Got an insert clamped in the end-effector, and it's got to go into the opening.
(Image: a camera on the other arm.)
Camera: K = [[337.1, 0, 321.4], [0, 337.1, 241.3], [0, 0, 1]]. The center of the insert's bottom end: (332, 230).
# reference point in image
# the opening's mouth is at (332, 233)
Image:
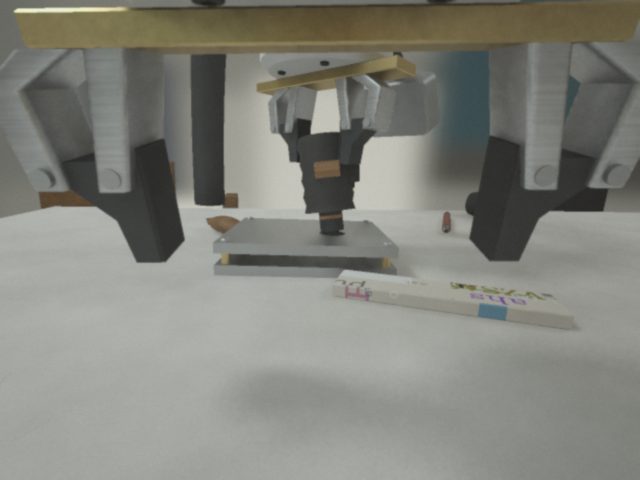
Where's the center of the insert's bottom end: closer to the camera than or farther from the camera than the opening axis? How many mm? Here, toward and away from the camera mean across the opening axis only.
Unclear from this view: somewhere between 8.0 mm closer and 6.0 mm farther. A closer look or another angle would help.
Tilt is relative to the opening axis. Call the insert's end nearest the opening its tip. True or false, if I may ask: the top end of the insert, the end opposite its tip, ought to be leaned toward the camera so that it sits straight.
True
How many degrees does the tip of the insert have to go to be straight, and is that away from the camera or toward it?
7°, away from the camera
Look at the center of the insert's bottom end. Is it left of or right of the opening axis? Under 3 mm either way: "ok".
ok
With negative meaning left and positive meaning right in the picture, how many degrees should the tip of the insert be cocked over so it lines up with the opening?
-8°
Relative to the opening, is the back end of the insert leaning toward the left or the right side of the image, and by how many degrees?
Toward the left side, 8 degrees
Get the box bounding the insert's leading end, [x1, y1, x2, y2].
[321, 229, 343, 232]
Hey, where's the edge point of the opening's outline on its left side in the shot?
(320, 232)
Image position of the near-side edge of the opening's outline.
(332, 235)
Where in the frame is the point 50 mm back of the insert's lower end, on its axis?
(324, 153)
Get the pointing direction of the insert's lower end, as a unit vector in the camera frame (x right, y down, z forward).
[0.11, 0.99, 0.10]
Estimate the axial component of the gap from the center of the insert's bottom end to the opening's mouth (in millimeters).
1.5 mm
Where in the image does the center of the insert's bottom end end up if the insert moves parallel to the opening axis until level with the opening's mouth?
(332, 233)
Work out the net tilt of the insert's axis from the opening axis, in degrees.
11 deg
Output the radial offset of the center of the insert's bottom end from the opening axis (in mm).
0.0 mm
